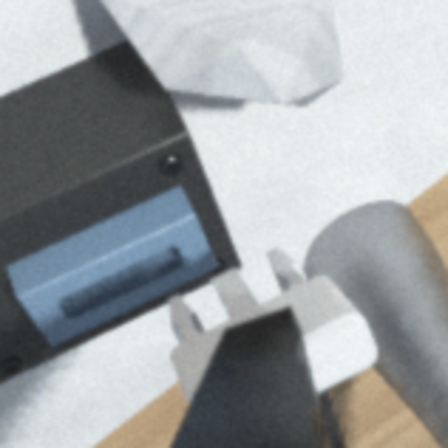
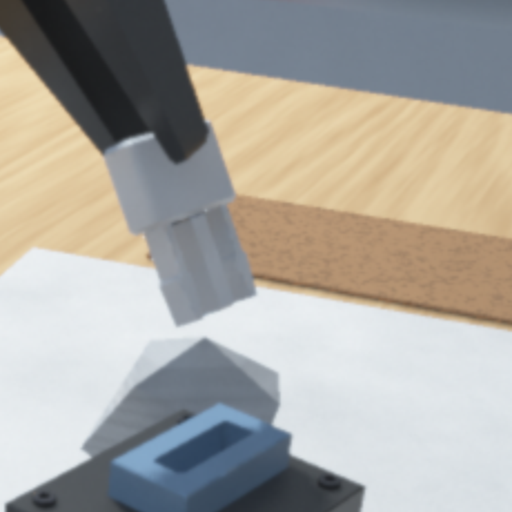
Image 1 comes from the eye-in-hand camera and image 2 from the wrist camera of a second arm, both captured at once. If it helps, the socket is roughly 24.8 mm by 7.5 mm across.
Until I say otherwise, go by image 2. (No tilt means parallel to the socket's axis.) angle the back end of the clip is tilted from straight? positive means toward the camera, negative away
-19.2°
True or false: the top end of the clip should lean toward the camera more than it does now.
True
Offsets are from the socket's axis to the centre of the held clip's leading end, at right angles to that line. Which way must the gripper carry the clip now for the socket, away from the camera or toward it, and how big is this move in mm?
Toward the camera, 21 mm.
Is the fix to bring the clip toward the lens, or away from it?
Toward the lens, 21 mm.
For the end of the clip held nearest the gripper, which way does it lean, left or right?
left
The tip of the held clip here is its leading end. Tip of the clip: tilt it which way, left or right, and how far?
25.4° to the left
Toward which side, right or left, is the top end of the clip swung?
left
